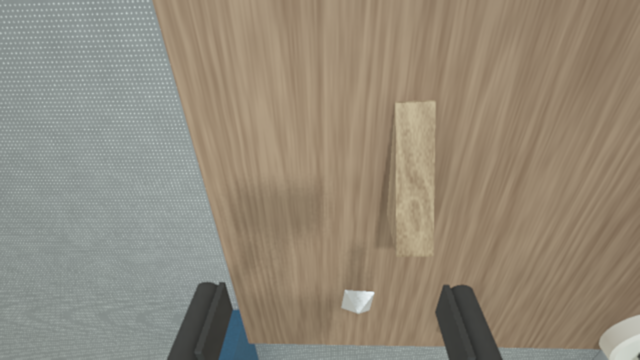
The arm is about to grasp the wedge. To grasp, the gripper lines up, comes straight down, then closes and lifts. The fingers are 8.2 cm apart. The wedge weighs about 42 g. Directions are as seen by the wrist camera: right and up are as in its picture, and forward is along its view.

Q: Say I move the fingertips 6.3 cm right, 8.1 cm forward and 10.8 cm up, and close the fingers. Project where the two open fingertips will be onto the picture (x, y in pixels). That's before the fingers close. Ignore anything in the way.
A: (361, 85) and (489, 83)

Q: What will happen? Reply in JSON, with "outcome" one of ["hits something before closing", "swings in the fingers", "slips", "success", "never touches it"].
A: {"outcome": "never touches it"}

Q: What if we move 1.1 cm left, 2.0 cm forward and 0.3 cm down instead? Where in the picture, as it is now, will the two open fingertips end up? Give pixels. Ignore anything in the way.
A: (218, 286) and (398, 288)

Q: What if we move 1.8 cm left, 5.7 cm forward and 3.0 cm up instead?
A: (225, 206) and (368, 207)

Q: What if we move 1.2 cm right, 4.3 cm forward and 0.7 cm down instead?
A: (274, 279) and (430, 281)

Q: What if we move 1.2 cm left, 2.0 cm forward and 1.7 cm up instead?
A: (216, 242) and (396, 243)

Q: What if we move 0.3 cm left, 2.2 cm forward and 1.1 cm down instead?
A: (236, 302) and (414, 304)

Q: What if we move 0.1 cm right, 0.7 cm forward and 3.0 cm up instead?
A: (237, 217) and (434, 218)

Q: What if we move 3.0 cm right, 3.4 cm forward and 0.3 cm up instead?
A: (307, 265) and (473, 267)

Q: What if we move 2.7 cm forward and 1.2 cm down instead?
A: (245, 298) and (417, 301)
